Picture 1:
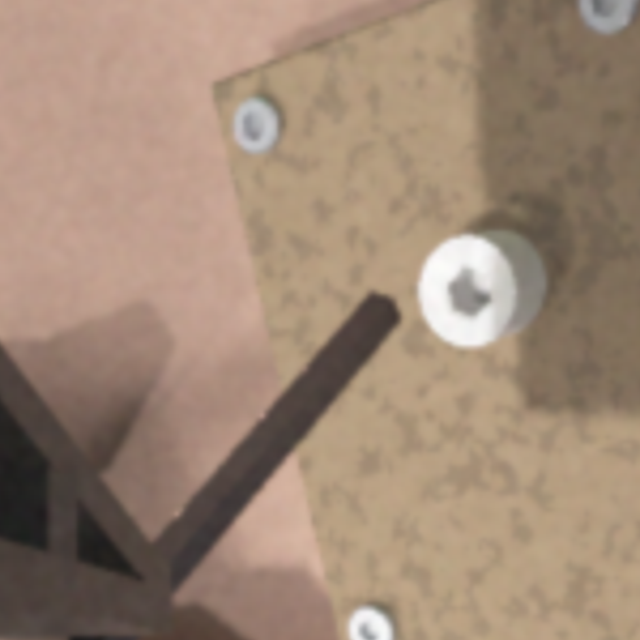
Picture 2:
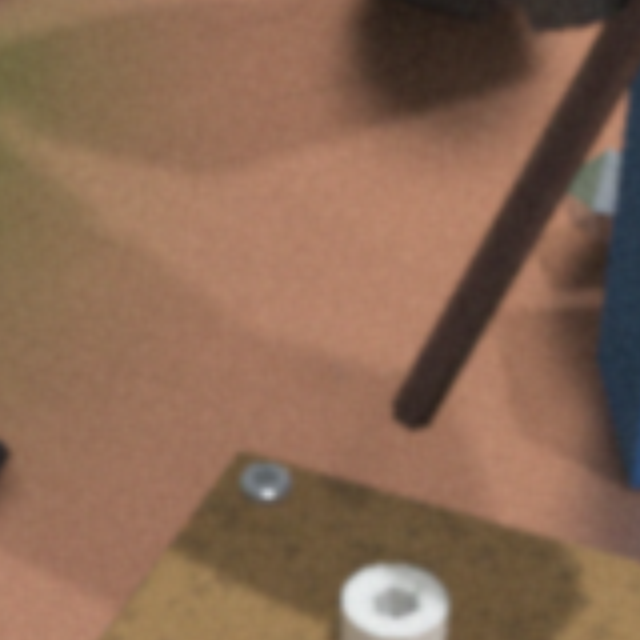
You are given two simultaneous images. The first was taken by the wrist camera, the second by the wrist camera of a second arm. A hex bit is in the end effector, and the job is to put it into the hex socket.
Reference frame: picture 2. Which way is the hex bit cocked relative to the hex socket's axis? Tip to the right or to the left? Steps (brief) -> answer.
Tip at (409, 416)
30 mm back along its center line: (549, 171)
If it were straight, that would be at (423, 119)
The difference has a component of 127.2 px to the right
At about 12.73 px/mm, that's 127.2 / 12.73 = 10.0 mm
Its rear end leans asin(10.0 / 30) = 19° that way, so its tip points to the left
Final answer: Left
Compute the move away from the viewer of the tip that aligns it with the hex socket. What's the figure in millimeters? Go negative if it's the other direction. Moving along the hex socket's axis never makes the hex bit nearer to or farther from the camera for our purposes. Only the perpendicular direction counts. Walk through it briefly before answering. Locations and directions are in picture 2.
Picture 2: tip at (409, 416), hex socket at (395, 600)
Picture 1: tip at (381, 310), hex socket at (467, 292)
Let g be the gap along the axis, d the offset away from picture 2's camera, and s the offset to the right in picture 2
s ≈ 0.5 mm
In picture 2 it looks 16.1 mm out along the axis: 0.73 g + 0.68 d = 16.1
In picture 1 it looks 7.0 mm out along the axis: 0.5 g - 0.83 d - 0.27 s = 7.0
Solving: g = 19.3 mm, d = 3.0 mm
Final answer: -3.0
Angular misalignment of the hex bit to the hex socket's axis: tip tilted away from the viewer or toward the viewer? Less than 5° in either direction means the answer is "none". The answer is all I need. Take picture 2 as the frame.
Away
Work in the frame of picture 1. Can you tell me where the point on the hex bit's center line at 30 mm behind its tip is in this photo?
(206, 516)
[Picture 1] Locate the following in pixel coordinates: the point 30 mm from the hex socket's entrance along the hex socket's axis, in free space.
(280, 345)
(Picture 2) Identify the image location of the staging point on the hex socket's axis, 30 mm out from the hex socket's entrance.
(407, 337)
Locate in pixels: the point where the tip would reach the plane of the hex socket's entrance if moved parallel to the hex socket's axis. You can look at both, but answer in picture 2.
(401, 578)
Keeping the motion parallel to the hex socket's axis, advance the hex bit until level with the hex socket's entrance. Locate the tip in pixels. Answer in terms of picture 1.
(494, 278)
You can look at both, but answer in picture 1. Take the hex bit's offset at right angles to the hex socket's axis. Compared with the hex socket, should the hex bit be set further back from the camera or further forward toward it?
Further back
